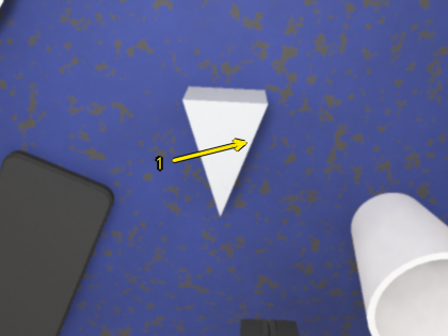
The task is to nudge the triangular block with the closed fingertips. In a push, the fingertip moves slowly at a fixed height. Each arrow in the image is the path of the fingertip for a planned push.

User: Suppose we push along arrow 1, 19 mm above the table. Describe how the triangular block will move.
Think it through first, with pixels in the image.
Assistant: The push goes from [174, 160] to [244, 142].
In the image, it goes mostly right.
The center of mass is at [224, 133].
The push's line passes below the center of mass.
Pushing right, below the center of mass, turns it counterclockwise.
Answer: It slides, and turns counterclockwise by about 45° (seen from above).
